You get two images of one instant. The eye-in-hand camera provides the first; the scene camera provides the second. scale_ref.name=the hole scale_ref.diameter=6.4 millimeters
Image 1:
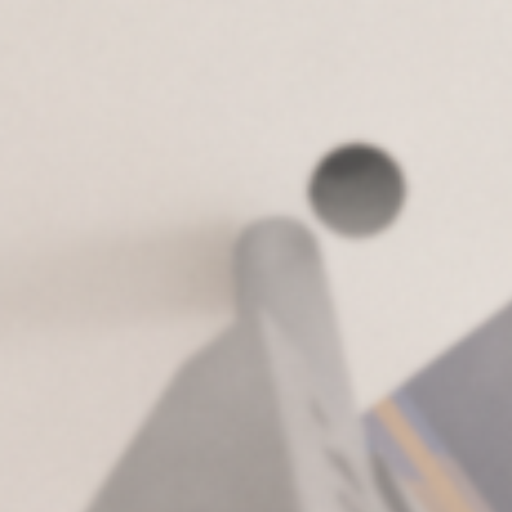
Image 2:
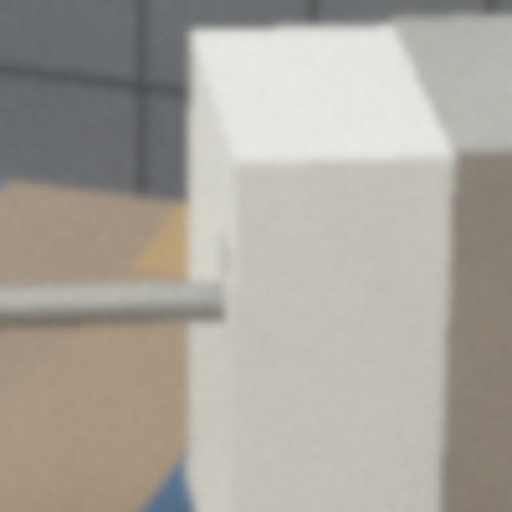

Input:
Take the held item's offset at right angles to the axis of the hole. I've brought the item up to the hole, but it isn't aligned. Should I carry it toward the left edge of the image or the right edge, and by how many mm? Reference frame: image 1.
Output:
The right edge, 5.1 mm
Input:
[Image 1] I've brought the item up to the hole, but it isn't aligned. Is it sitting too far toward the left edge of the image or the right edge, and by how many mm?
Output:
The left edge, 5.1 mm
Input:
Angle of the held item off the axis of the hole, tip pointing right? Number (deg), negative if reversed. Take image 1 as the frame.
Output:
0
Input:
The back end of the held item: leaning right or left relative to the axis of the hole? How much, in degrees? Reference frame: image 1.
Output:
0°
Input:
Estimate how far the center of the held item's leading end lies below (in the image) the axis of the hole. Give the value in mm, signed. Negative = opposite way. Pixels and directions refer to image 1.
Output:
4.5
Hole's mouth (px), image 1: (357, 191)
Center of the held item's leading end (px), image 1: (277, 260)
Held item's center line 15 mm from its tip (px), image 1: (287, 320)
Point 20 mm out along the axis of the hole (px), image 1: (380, 267)
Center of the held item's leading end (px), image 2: (223, 300)
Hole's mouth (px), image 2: (224, 256)
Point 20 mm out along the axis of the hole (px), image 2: (86, 260)
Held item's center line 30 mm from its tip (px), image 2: (17, 307)
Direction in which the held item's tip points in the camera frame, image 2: [0.99, -0.05, 0.12]
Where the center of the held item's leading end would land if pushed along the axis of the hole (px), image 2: (224, 300)
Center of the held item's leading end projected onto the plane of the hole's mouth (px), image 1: (277, 259)
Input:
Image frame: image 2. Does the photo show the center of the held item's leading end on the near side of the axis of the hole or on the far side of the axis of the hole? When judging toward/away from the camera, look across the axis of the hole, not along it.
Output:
Far side
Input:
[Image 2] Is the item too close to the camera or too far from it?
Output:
Too far
